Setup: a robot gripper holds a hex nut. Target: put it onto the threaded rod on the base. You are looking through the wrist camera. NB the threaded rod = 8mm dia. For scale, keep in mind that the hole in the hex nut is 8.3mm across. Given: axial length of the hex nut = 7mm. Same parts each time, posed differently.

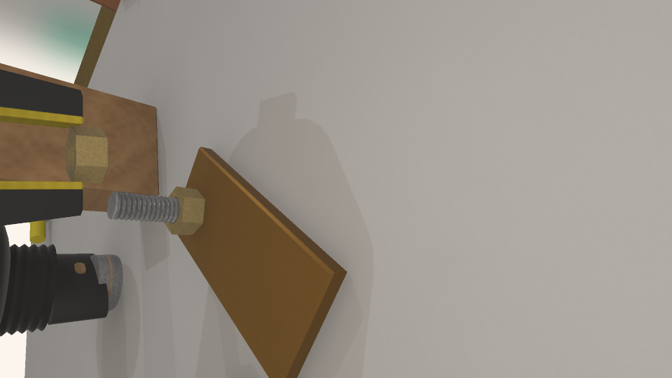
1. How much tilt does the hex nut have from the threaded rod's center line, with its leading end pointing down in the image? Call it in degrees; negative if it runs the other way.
-7.4
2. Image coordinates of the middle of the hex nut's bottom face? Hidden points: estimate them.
(102, 155)
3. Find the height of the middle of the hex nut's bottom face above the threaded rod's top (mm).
3.8 mm

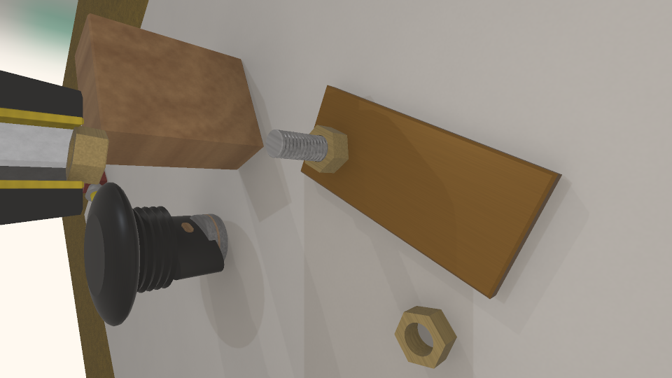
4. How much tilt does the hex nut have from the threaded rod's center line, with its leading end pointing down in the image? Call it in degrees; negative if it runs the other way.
6.4
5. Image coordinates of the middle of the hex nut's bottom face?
(102, 157)
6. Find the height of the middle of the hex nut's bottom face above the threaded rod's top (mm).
32.1 mm

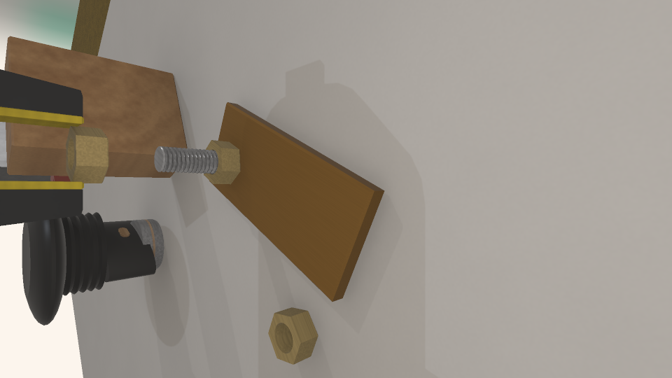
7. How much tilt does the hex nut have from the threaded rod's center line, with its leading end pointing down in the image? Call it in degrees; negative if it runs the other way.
0.0
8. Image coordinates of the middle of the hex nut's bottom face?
(102, 155)
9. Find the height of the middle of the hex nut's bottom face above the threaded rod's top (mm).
14.2 mm

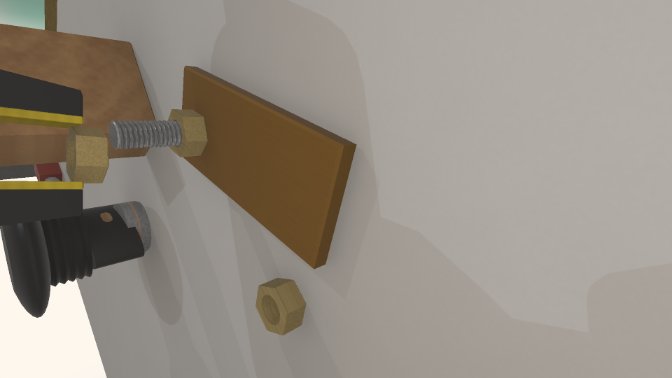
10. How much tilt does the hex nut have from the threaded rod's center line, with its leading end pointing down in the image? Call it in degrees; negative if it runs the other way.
8.1
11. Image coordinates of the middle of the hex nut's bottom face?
(102, 155)
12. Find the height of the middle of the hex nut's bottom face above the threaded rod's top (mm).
3.1 mm

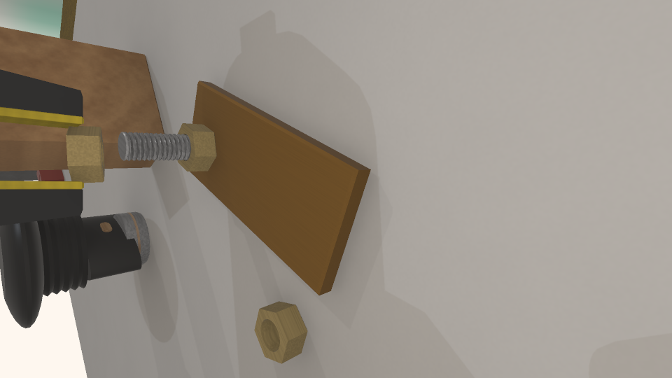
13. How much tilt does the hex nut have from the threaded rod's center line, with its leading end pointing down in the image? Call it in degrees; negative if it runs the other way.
-0.4
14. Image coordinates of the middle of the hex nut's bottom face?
(102, 154)
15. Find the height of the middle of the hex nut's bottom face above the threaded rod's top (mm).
4.0 mm

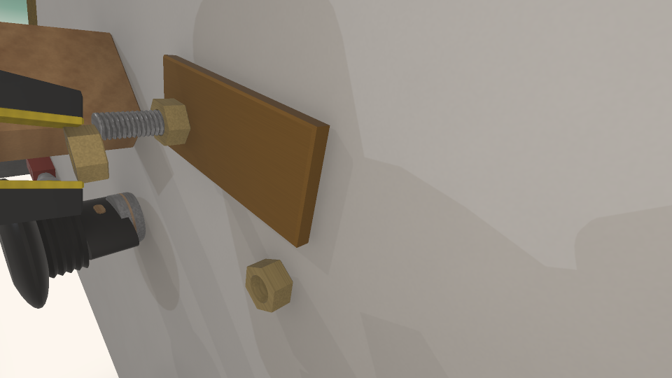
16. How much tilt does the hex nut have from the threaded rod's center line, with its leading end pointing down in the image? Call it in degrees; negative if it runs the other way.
-1.6
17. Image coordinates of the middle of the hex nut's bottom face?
(102, 151)
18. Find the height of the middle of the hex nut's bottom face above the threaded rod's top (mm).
1.1 mm

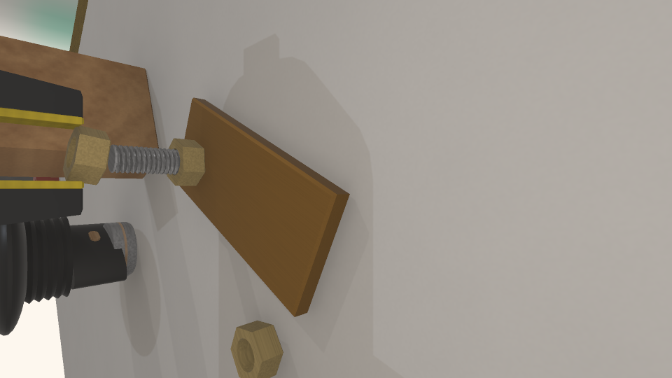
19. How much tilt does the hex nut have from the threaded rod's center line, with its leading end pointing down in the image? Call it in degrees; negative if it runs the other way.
9.1
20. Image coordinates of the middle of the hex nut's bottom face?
(102, 158)
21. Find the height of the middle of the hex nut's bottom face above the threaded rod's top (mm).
2.1 mm

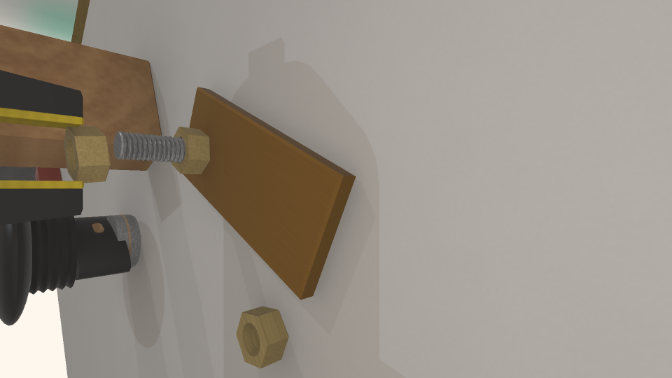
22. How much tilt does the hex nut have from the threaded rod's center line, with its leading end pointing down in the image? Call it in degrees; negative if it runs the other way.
-6.1
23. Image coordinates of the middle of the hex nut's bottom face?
(102, 154)
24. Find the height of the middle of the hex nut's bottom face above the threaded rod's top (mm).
3.5 mm
